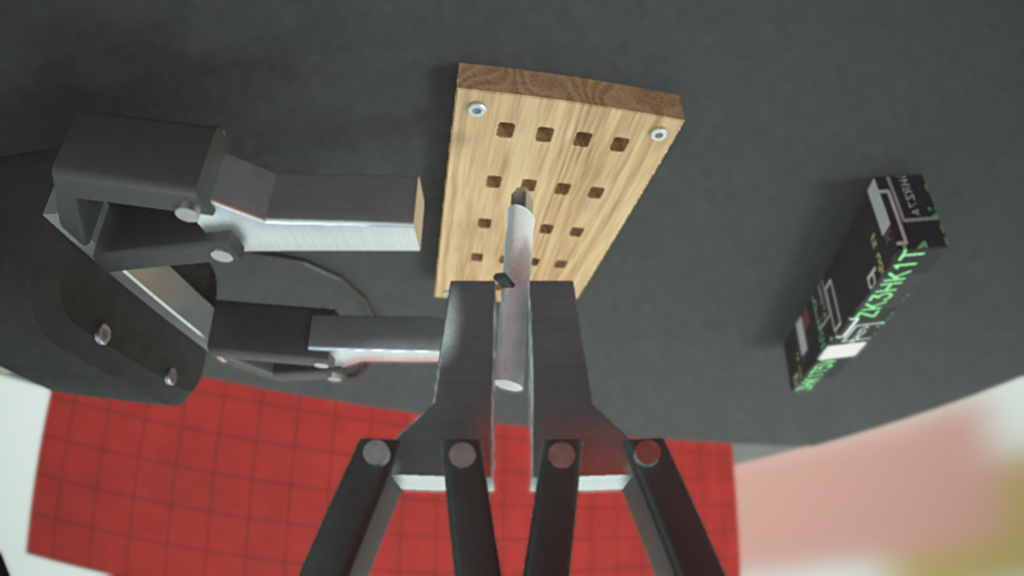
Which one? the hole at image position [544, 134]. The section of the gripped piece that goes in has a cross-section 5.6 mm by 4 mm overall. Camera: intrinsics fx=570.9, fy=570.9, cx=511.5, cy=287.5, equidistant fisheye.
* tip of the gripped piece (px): (522, 190)
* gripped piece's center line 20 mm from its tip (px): (517, 267)
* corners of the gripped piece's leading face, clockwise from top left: (515, 187), (525, 186), (530, 193), (520, 195)
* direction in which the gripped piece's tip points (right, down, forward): [0.07, -0.92, 0.39]
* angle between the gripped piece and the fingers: 11.3°
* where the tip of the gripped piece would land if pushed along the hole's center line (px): (522, 128)
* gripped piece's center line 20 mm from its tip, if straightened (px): (523, 265)
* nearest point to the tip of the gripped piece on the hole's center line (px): (546, 196)
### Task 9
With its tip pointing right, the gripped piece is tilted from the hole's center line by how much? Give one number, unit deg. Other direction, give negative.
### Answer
3.8
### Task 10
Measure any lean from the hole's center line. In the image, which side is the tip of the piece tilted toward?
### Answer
Right
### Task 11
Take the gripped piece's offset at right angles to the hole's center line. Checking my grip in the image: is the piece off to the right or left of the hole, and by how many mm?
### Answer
Left, 5.5 mm
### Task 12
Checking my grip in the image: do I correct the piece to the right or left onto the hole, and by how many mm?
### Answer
Right, 5.5 mm
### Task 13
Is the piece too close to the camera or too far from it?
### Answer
Too close
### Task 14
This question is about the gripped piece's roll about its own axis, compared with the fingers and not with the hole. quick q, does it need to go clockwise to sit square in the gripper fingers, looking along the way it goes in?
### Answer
yes
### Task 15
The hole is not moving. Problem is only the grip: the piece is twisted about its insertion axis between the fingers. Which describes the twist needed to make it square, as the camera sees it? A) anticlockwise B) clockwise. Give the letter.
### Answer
B
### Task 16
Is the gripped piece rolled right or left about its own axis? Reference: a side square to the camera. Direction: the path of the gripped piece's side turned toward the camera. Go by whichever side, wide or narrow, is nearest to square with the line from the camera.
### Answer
left
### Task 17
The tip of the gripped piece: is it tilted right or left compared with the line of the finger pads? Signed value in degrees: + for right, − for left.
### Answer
4.1
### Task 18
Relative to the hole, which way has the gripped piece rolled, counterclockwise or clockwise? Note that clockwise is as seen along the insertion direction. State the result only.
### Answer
counterclockwise
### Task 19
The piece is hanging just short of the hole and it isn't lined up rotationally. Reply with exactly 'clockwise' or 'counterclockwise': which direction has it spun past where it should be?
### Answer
counterclockwise
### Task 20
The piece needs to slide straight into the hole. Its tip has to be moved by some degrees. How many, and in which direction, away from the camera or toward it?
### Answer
2.9 degrees, away from the camera.
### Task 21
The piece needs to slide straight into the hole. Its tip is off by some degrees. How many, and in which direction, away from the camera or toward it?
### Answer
2.9 degrees, toward the camera.
